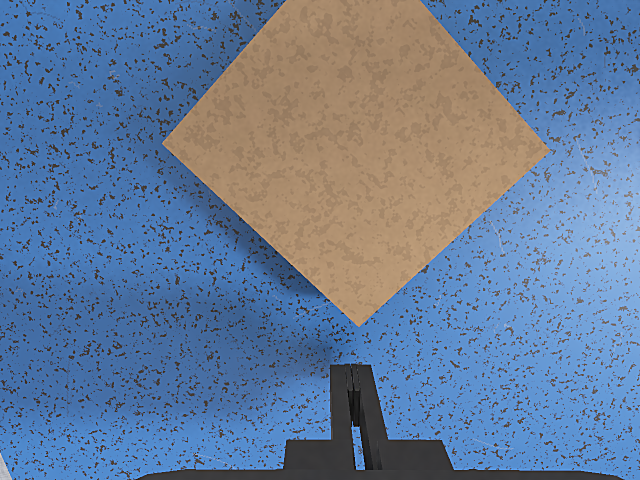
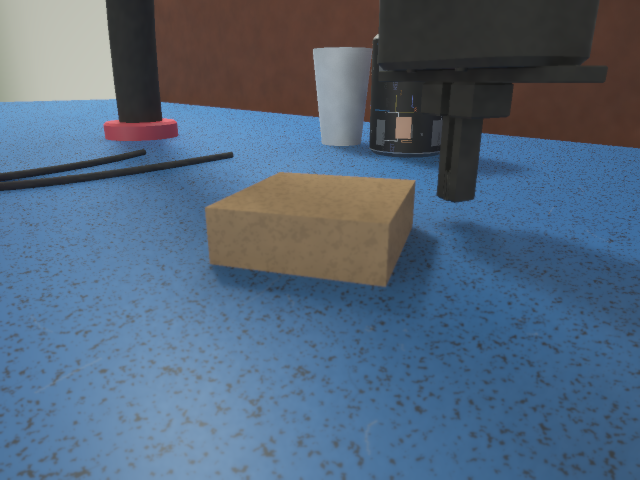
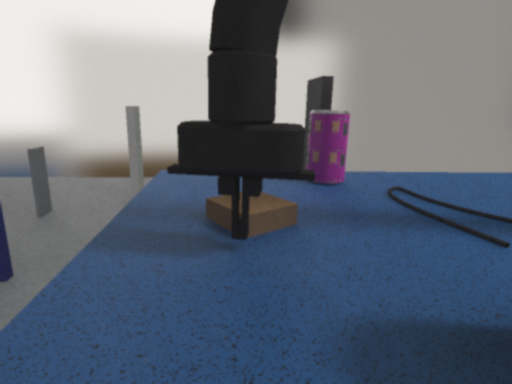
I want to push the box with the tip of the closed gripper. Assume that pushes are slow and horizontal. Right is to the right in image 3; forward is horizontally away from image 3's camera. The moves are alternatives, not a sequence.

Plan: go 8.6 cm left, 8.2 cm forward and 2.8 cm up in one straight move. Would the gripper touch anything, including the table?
No

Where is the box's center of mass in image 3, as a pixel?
(250, 211)

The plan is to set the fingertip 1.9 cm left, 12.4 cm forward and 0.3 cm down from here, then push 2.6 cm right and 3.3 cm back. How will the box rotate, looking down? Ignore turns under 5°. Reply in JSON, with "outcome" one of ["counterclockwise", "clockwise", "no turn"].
{"outcome": "clockwise"}

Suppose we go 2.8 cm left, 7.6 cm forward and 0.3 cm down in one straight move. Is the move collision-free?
No

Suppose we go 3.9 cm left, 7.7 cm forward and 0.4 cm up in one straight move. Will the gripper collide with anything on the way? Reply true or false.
true
